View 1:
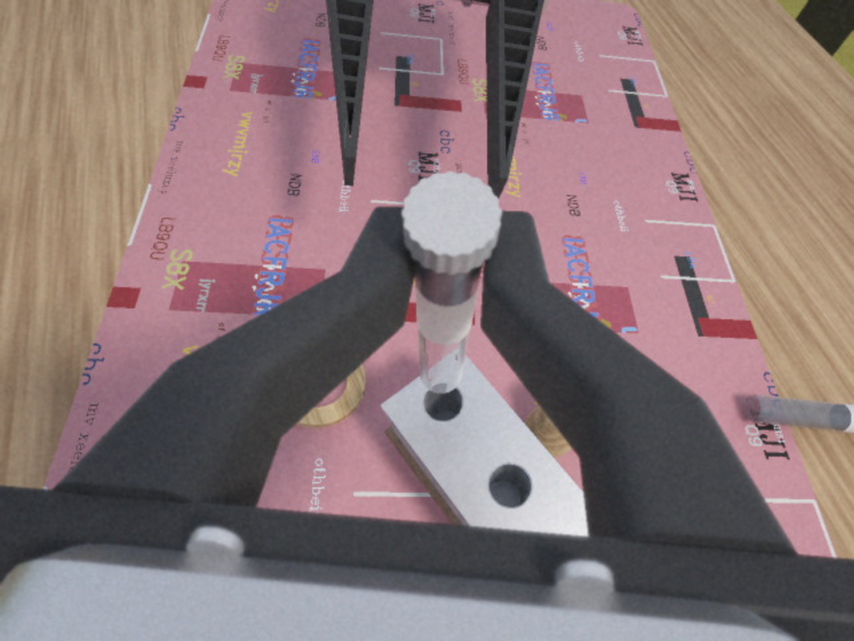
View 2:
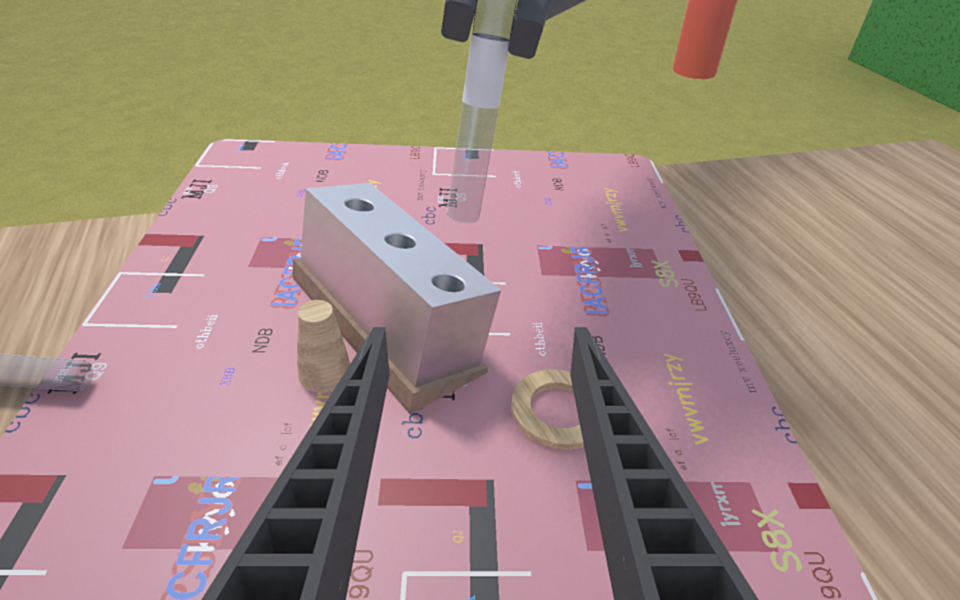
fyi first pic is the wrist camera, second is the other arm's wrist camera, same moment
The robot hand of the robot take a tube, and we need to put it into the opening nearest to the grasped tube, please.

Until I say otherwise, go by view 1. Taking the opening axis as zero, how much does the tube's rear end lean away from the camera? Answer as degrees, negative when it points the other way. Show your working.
If it were straight, the tube would be seen about 19° from end-on
It's seen about 17° from end-on
Its rear end leans 19 - 17 = 2° closer to the camera, so its leading end points farther from the camera
Answer: -2

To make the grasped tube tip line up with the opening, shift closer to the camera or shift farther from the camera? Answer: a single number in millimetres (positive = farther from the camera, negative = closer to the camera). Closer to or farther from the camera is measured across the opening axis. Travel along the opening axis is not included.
-0.1

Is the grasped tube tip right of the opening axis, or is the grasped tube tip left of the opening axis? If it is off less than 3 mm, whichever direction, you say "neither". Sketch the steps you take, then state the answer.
Leading end at [440, 373], opening at [443, 401]
Gap along the axis ≈ 30.2 mm
Pushed straight in, it lands at [443, 400]
Its miss has a component of 0.7 px right
Scale that way ≈ 2.78 px/mm
Offset = 0.7 / 2.78 = 0.3 mm
Answer: neither

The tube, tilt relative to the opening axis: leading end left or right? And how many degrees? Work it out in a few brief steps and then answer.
Leading end at [440, 373]
50 mm back along its center line: [445, 308]
If it were straight, that would be at [432, 303]
The difference has a component of 12.3 px right
At about 4.39 px/mm, that's 12.3 / 4.39 = 2.8 mm
Its rear end leans asin(2.8 / 50) = 3° that way, so its leading end points left
Answer: left, 3°
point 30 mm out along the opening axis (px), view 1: [439, 374]
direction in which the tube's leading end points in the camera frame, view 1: [-0.01, 0.38, 0.92]
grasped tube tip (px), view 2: [462, 217]
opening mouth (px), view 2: [448, 282]
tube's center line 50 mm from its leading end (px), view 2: [483, 85]
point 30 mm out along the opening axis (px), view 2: [463, 217]
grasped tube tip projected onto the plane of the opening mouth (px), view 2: [448, 282]
